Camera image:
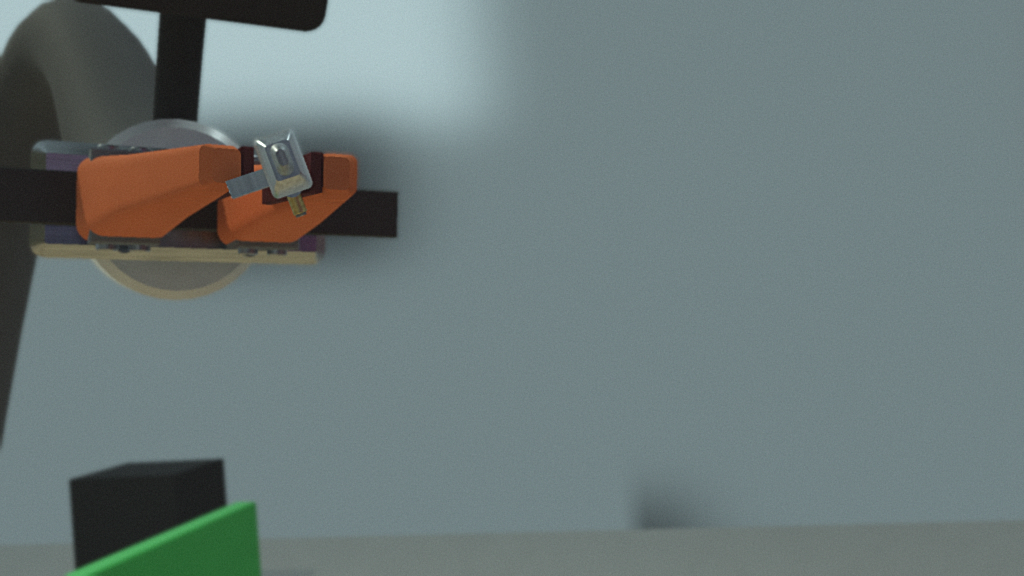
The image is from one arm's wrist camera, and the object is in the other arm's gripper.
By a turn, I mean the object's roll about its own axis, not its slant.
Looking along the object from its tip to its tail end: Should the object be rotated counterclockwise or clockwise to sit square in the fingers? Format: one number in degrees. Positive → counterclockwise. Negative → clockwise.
-22
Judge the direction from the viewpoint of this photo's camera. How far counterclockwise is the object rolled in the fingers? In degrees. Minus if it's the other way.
22
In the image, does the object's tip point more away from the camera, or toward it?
Toward
